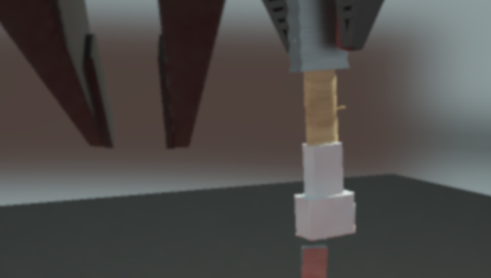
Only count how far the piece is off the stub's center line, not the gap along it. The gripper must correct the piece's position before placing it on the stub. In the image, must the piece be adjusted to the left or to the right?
To the left
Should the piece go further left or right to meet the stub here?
left
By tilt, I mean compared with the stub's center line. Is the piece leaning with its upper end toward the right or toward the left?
Its upper end is leaning toward the left.
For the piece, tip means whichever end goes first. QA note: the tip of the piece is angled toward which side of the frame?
Right
